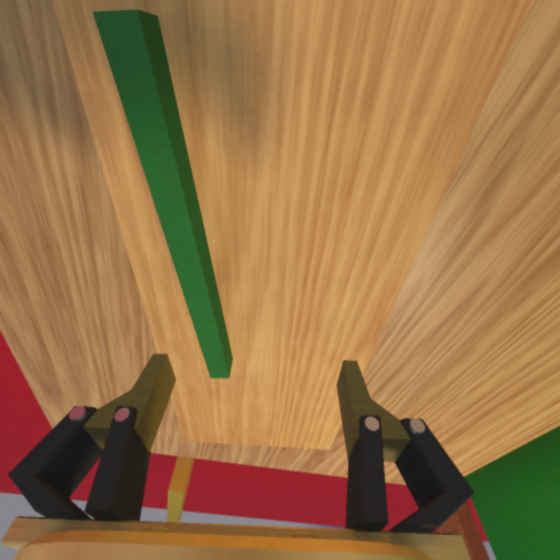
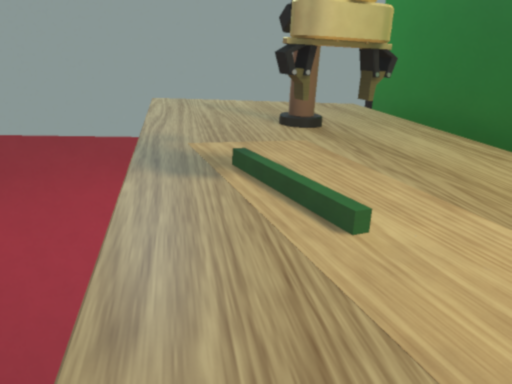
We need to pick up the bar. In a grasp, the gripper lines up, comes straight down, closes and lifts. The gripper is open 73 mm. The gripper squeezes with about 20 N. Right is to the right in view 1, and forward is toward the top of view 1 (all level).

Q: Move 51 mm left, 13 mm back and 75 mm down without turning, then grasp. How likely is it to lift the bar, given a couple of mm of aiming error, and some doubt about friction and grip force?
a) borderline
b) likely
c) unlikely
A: a

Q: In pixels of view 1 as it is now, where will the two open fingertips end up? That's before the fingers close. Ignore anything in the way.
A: (138, 282) and (246, 286)

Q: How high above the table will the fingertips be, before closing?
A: 22 mm
